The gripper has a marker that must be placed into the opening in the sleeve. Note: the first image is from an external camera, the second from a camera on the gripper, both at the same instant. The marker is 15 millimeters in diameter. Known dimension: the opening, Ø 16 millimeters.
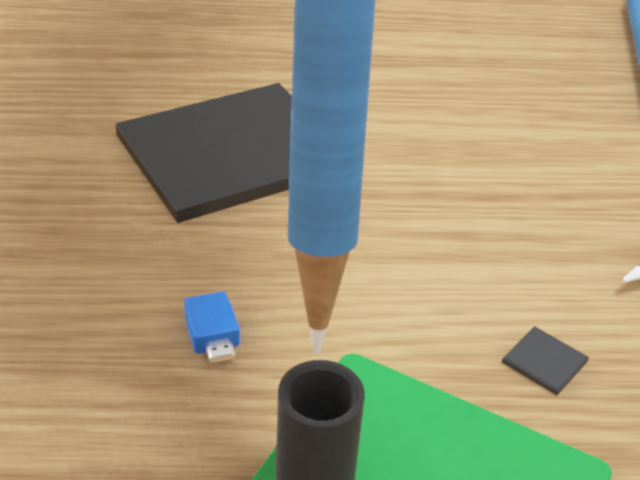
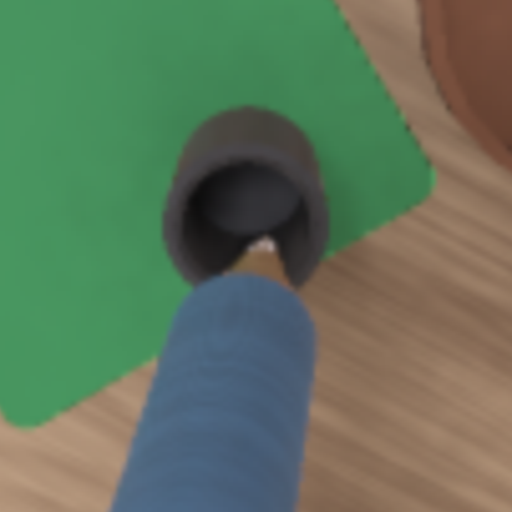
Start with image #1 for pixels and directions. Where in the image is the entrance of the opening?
(321, 392)
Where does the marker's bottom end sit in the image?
(316, 351)
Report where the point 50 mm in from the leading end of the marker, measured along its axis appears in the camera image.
(327, 152)
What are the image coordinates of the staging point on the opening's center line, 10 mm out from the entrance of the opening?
(323, 363)
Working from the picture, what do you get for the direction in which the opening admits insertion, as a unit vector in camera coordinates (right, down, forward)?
[-0.05, 0.76, 0.65]
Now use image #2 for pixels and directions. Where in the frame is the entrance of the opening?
(245, 225)
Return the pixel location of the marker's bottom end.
(266, 244)
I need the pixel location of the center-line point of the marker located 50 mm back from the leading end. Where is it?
(224, 426)
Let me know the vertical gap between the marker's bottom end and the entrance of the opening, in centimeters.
1.61 cm
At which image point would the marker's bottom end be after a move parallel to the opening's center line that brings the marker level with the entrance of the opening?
(265, 220)
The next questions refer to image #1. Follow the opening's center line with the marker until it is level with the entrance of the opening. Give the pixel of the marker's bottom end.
(313, 397)
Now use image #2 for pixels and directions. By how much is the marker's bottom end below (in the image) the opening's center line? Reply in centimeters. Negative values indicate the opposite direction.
-0.06
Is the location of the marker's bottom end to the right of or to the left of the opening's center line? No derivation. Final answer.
right
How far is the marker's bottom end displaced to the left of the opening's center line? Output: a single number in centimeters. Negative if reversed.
-0.25
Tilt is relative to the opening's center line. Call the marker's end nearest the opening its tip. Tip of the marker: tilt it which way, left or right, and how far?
4.7° to the left
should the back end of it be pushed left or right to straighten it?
right
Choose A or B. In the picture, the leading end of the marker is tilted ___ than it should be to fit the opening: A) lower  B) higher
B
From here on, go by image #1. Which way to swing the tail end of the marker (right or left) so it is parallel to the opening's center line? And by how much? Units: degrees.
right, 0.8°
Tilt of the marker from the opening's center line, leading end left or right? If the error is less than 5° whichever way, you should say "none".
none
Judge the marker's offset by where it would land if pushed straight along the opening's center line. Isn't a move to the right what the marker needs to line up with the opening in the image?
Yes
